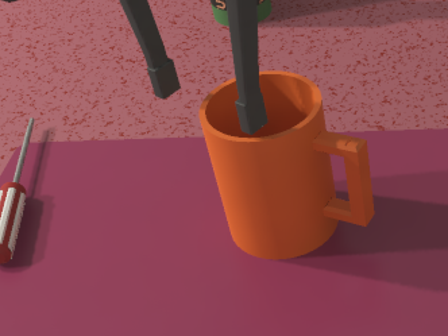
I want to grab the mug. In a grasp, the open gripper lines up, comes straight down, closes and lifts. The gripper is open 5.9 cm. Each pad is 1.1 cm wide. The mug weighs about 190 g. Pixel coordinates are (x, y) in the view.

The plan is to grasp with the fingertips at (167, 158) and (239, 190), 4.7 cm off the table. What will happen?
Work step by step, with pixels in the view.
Way in: a finger hits the mug at (222, 133).
Answer: A finger hits the mug on the way in.
